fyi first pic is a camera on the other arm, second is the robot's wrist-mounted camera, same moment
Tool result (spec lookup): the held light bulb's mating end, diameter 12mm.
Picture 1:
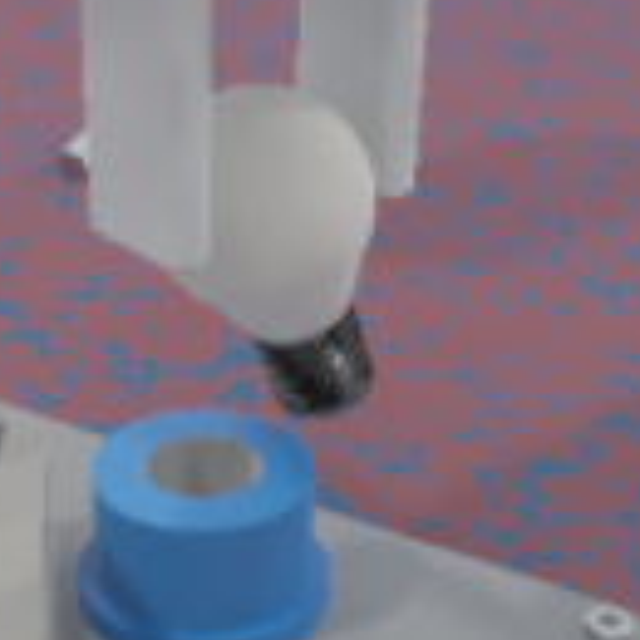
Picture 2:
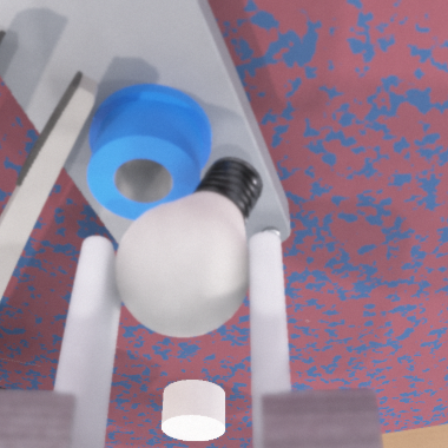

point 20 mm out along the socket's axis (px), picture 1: (201, 296)
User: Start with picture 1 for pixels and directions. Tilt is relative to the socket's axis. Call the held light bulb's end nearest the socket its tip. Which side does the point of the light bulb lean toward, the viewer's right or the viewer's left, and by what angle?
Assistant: The viewer's right, 17°
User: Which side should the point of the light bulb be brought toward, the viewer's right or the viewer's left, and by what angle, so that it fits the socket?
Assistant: The viewer's left, 17°
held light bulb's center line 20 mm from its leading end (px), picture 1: (276, 248)
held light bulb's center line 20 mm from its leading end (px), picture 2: (197, 245)
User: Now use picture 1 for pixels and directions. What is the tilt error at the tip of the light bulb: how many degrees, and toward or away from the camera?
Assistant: 13° away from the camera
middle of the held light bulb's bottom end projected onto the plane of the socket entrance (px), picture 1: (324, 400)
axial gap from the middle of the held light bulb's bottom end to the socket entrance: 2.1 mm
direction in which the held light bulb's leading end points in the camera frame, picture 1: [0.31, 0.71, 0.63]
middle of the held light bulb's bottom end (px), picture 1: (325, 384)
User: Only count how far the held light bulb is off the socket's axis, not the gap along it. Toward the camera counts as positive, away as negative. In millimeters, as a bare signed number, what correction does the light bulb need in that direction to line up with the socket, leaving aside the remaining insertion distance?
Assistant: 14.4
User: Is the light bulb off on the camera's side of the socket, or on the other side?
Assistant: the other side
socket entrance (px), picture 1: (202, 466)
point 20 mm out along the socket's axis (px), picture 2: (131, 252)
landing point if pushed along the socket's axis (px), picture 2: (236, 172)
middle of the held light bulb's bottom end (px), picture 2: (236, 179)
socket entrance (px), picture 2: (143, 181)
